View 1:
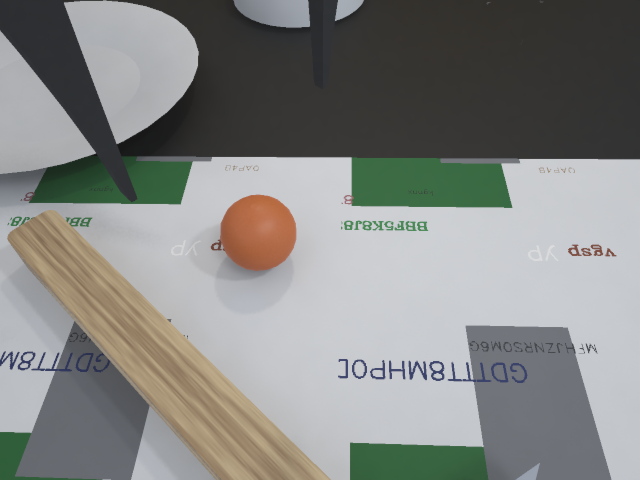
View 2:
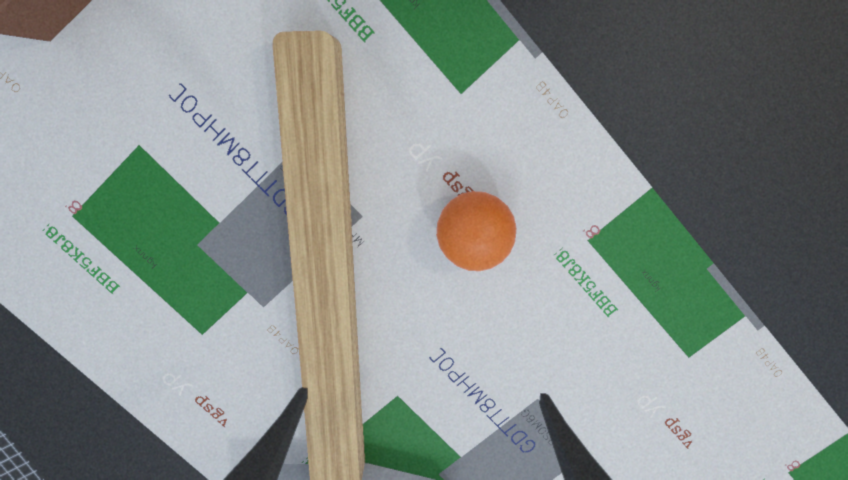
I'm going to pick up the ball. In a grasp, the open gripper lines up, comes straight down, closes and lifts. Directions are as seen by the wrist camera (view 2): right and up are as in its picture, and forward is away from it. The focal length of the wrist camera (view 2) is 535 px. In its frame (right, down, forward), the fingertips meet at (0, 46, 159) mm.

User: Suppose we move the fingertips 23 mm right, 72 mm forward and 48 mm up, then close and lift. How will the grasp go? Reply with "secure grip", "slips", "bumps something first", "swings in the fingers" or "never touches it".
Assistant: secure grip
